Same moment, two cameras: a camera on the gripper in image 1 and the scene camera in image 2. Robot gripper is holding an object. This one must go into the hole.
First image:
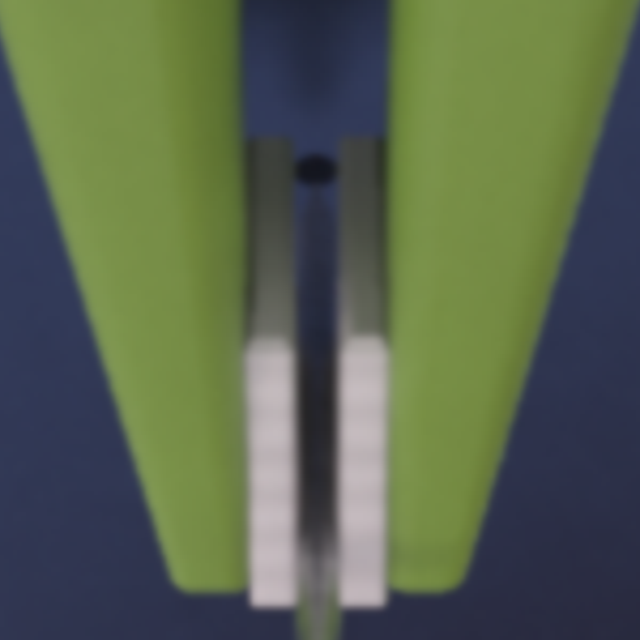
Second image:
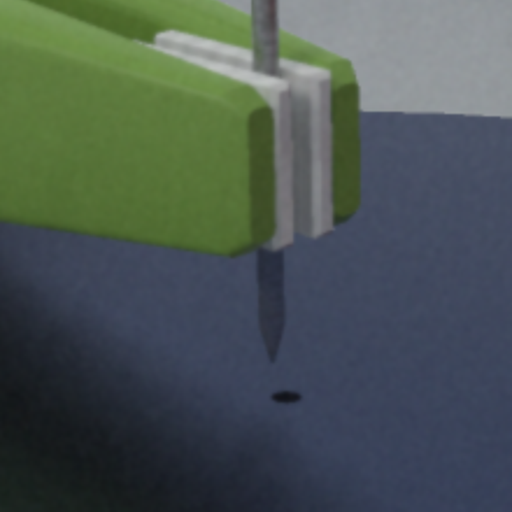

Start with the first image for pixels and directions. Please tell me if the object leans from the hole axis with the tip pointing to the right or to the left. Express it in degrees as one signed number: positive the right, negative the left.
1
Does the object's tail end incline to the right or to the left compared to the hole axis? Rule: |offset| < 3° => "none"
none
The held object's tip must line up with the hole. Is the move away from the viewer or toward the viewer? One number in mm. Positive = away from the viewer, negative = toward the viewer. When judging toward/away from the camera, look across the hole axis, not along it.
1.6
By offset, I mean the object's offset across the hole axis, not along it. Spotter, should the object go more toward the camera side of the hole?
No
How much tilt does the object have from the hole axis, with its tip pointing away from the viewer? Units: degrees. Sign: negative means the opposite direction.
1
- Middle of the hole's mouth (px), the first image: [315, 170]
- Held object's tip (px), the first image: [316, 184]
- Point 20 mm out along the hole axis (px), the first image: [323, 467]
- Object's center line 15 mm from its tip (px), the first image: [317, 405]
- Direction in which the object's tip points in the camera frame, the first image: [0.00, -0.80, 0.60]
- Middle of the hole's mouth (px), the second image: [286, 397]
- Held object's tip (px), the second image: [272, 362]
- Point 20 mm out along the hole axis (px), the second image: [286, 159]
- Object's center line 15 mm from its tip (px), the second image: [268, 184]
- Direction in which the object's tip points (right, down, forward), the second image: [0.02, 0.94, 0.33]
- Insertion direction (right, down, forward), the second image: [0.00, 0.94, 0.33]
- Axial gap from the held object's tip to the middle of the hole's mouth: 2.6 mm
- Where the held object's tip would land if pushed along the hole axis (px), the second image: [272, 391]
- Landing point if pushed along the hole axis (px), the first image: [315, 149]
